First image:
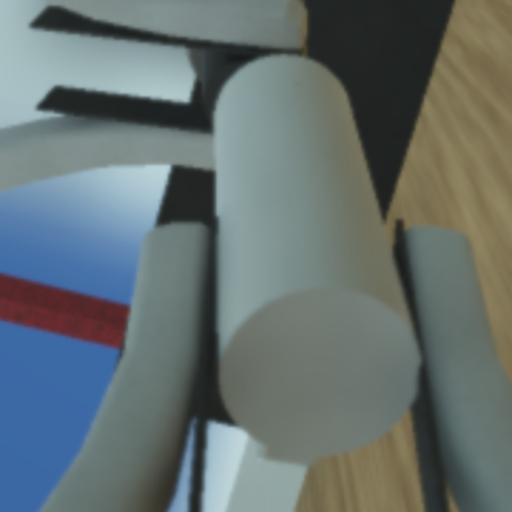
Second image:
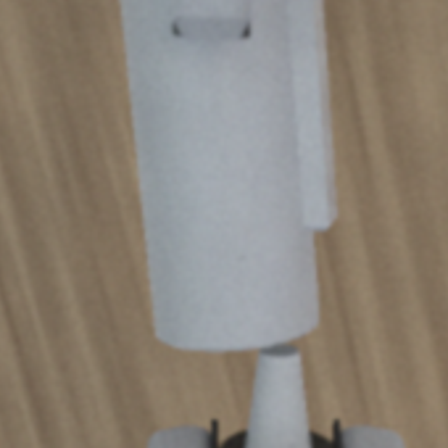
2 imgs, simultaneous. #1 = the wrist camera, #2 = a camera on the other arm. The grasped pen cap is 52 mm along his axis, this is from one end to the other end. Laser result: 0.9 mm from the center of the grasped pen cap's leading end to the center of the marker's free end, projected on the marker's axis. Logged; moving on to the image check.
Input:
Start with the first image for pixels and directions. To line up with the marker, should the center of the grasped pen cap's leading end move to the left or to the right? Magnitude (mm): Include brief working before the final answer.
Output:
Leading end at (282, 116), marker at (245, 140)
Gap along the axis ≈ 0.9 mm
Pushed straight on, it lands at (282, 112)
Its miss has a component of 37.1 px to the right
Scale that way ≈ 7.81 px/mm
Offset = 37.1 / 7.81 = 4.8 mm
Final answer: left, 4.8 mm
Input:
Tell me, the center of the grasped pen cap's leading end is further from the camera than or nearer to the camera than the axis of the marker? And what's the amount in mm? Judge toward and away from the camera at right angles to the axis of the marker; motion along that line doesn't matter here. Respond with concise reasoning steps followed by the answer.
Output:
The first image: leading end at (282, 116), marker at (245, 140)
The second image: leading end at (237, 327), marker at (279, 350)
Let g be the gap along the axis, d the offset away from the first image's camera, and s the offset to the right in the first image
s ≈ 4.8 mm
In the first image it looks -3.1 mm out along the axis: 0.52 g + 0.86 d - 0.03 s = -3.1
In the second image it looks 2.3 mm out along the axis: 0.94 g + 0.02 d + 0.33 s = 2.3
Solving: g = 0.8 mm, d = -3.9 mm
Final answer: nearer, 3.9 mm
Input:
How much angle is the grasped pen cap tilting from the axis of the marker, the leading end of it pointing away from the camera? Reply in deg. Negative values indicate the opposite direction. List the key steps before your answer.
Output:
If it were straight, the grasped pen cap would be seen about 30° from end-on
It's seen about 25° from end-on
Its back end leans 30 - 25 = 5° nearer to the camera, so its leading end points further from the camera
Final answer: 5
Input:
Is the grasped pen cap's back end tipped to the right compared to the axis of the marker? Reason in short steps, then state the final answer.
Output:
Leading end at (282, 116)
50 mm back along its center line: (318, 363)
If it were straight, that would be at (295, 403)
The difference has a component of 23.4 px to the right
At about 11.57 px/mm, that's 23.4 / 11.57 = 2.0 mm
Its back end leans asin(2.0 / 50) = 2° that way, so its leading end points to the left
Final answer: yes
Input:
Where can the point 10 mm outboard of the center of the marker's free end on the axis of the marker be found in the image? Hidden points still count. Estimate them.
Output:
(245, 183)
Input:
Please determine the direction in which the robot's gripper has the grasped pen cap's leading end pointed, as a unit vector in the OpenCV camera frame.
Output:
[-0.06, -0.34, 0.94]
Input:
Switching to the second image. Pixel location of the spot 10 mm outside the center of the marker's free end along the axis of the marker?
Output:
(280, 253)
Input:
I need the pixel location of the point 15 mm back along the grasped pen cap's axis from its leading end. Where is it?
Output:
(224, 184)
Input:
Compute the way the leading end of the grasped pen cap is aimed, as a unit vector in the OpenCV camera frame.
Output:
[0.09, 0.98, 0.20]
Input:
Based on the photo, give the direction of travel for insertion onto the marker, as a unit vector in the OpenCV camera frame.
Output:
[0.00, 0.97, 0.24]
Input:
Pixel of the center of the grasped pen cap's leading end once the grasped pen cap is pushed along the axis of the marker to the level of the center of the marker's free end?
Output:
(237, 335)
